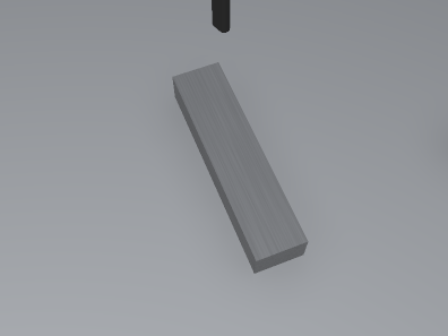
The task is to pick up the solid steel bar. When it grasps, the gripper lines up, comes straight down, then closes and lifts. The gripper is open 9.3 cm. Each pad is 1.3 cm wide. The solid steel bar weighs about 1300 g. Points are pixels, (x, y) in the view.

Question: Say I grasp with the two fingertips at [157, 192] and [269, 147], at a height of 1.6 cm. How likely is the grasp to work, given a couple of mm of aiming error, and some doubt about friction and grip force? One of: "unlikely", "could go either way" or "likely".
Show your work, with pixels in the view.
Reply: Way in: clear.
The fingers overlap it by 1.0 cm from their tips.
Width at the pads: 3.9 cm
Once gripped, the pads press on it head-on.
Weight: about 1300 g
Center of mass: [235, 162], 0.1 cm horizontally from the middle of where it's gripped
The pads can hold that.
Answer: likely
